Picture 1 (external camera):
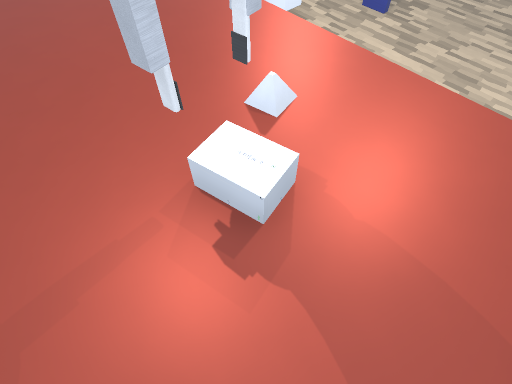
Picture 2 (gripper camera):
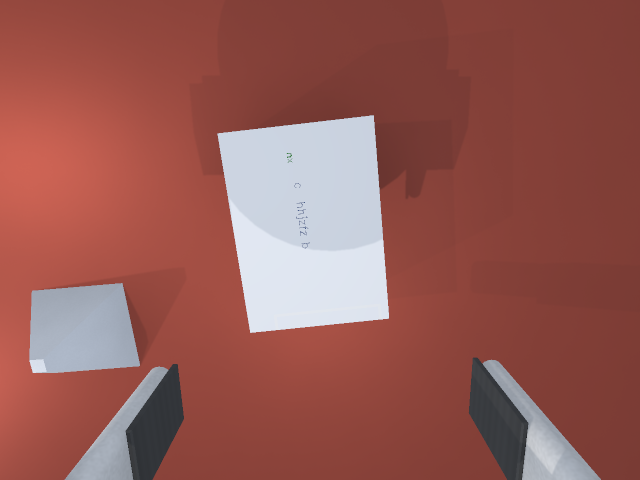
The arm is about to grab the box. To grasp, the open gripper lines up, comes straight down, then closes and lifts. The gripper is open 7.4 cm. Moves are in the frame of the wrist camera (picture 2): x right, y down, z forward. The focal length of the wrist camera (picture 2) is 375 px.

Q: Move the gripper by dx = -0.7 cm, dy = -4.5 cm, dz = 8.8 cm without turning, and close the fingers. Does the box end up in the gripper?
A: Yes.

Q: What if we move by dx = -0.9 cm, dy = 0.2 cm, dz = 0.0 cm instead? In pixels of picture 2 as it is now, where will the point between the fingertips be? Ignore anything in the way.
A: [291, 396]

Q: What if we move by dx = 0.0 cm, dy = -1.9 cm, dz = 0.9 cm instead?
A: [325, 306]

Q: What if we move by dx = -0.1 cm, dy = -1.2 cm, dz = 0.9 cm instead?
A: [322, 332]

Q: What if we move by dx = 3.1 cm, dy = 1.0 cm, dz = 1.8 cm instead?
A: [426, 398]

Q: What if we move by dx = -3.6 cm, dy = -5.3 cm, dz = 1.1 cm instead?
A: [199, 187]
